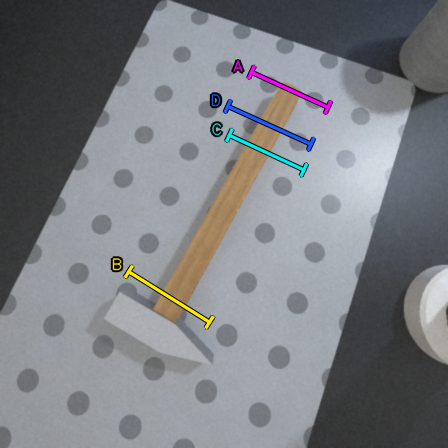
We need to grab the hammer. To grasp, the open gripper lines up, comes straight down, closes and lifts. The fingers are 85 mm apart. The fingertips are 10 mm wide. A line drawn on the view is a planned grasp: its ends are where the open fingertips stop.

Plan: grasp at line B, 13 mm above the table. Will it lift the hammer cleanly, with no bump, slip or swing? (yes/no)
yes
